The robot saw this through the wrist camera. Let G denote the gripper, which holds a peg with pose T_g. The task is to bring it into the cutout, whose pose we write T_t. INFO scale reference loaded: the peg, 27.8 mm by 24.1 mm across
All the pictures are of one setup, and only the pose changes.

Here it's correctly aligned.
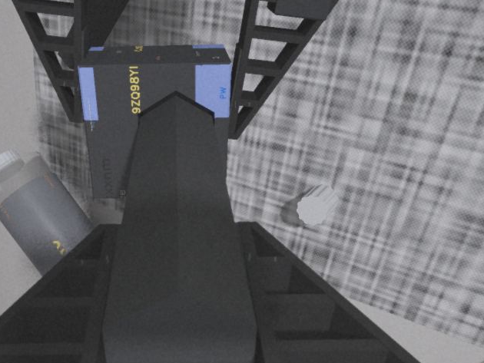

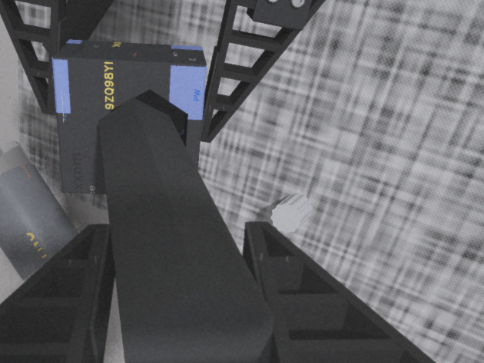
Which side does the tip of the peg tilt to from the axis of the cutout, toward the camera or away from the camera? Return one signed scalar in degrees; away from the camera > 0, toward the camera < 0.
2
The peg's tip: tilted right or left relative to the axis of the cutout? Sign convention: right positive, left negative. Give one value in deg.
-9
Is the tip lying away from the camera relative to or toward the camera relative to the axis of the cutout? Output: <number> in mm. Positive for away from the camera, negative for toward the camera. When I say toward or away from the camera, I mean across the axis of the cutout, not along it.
2
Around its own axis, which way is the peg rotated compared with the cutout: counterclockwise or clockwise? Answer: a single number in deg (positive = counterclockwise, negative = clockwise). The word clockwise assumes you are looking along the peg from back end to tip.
4
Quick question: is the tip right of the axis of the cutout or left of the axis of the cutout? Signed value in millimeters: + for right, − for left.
-4
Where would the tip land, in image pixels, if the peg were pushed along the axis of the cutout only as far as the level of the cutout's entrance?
[135, 136]
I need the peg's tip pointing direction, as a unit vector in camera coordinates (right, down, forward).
[-0.15, -0.55, 0.82]
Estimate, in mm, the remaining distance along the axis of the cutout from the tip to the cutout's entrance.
2 mm

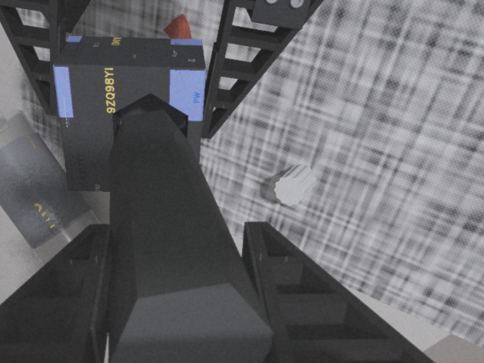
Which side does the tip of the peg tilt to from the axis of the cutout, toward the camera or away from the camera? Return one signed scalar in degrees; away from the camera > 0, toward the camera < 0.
10
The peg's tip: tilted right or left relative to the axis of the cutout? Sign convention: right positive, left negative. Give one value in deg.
-5
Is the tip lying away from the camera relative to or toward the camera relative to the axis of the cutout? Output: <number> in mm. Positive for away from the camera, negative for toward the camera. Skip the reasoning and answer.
2
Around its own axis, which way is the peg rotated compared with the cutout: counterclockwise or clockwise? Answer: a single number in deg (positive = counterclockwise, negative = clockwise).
-21
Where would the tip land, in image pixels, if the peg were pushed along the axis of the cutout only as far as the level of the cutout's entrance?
[150, 140]
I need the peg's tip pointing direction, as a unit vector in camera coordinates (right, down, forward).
[-0.10, -0.51, 0.85]
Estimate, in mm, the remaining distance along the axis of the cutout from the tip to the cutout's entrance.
6 mm

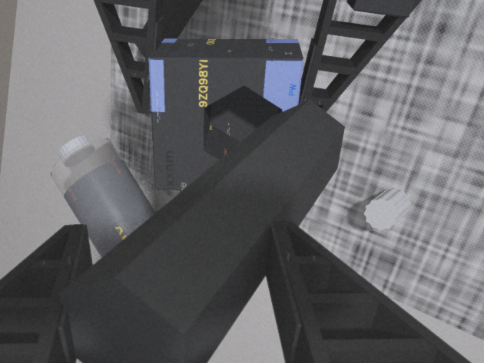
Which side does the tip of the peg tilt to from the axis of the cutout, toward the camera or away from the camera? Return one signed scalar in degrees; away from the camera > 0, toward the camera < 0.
3
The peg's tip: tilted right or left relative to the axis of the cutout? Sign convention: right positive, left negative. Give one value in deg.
19
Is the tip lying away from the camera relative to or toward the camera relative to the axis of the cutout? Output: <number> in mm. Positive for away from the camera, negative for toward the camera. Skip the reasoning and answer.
4
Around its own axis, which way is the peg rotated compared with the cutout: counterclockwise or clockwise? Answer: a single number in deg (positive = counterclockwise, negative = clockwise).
0
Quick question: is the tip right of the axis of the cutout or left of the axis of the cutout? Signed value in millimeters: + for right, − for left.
20
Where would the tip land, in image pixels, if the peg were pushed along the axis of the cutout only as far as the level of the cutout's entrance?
[302, 134]
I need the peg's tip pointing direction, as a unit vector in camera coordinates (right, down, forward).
[0.47, -0.50, 0.72]
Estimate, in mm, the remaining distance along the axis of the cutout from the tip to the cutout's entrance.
7 mm

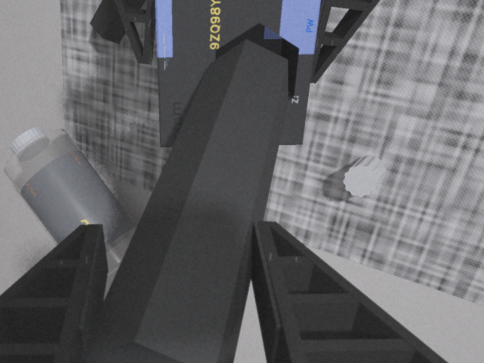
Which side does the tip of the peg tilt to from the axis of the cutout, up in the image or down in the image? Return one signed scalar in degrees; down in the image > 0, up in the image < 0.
-15
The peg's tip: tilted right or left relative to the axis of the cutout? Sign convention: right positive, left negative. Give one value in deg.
15
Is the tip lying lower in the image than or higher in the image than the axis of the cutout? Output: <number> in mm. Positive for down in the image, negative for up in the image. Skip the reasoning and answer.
2
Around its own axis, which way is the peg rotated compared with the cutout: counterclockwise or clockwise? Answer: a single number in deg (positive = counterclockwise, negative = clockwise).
7
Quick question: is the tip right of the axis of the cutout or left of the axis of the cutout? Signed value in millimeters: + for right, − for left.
-3
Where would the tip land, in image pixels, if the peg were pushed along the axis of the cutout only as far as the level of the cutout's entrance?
[247, 79]
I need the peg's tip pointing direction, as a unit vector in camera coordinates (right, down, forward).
[0.26, -0.73, 0.64]
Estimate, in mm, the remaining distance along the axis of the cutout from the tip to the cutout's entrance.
Hard to tell from nearly end-on: about 0 to 11 mm. A look from the side would settle it.
